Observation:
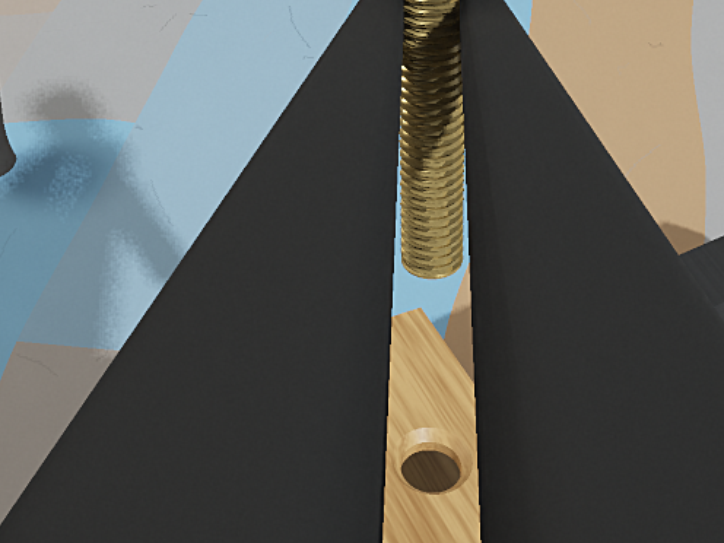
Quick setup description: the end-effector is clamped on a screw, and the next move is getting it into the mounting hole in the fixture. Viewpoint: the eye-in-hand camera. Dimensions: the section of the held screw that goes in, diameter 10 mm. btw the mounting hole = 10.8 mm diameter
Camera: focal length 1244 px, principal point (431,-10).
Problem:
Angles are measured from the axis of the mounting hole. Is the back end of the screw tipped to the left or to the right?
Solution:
left

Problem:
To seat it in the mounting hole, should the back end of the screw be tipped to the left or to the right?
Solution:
right

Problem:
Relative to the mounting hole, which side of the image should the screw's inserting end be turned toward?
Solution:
Left

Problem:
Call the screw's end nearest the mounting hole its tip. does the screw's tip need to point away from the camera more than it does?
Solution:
yes

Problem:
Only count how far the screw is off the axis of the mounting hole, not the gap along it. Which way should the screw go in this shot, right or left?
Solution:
It should go right.
